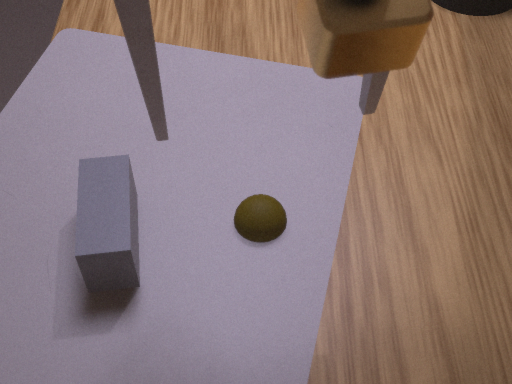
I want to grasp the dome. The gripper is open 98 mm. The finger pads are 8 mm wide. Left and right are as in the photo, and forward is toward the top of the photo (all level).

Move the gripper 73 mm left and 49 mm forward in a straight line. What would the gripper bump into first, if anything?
Nothing
